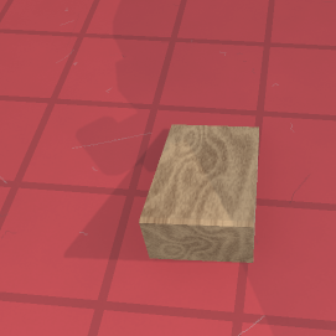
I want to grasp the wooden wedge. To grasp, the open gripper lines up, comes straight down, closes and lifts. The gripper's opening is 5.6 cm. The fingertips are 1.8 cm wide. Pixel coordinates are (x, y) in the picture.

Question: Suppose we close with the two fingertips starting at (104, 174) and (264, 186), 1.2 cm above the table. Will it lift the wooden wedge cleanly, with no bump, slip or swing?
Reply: Yes.
